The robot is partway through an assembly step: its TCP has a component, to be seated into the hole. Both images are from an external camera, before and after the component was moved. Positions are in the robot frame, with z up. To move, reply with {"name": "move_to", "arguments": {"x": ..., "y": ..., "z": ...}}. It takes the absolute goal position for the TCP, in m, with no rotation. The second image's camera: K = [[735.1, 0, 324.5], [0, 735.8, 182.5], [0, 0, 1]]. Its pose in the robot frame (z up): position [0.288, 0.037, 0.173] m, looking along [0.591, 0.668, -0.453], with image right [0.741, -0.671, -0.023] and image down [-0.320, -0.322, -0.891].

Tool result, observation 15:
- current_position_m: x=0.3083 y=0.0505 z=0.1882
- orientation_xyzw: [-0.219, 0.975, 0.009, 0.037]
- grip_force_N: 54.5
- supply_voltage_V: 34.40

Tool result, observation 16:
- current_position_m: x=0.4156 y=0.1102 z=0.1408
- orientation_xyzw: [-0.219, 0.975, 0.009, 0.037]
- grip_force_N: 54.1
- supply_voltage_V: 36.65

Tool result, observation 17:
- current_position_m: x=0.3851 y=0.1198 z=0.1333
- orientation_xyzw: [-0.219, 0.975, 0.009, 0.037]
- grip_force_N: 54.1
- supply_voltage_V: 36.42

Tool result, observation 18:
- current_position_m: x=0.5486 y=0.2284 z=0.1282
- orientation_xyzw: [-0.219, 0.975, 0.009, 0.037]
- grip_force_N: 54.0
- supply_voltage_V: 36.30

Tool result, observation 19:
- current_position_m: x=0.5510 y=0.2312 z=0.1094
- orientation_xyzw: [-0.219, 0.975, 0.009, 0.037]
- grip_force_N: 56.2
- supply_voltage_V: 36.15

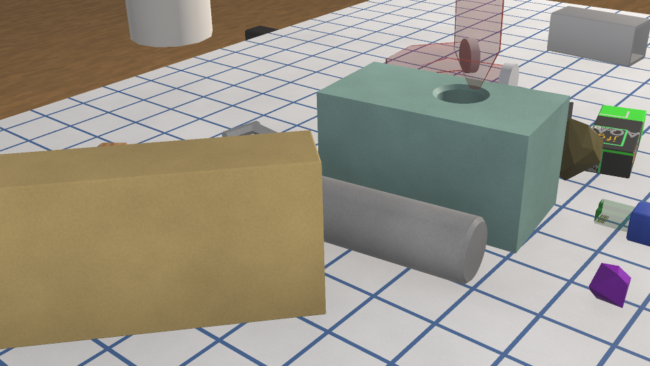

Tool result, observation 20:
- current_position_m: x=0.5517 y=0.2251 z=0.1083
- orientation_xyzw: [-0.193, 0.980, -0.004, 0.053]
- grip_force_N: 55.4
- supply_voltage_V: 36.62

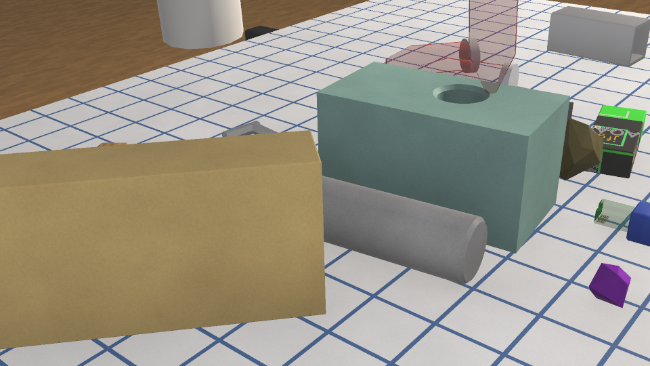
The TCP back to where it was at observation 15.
{"name": "move_to", "arguments": {"x": 0.3083, "y": 0.0505, "z": 0.1882}}
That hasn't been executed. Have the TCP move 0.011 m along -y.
{"name": "move_to", "arguments": {"x": 0.5517, "y": 0.2141, "z": 0.1083}}
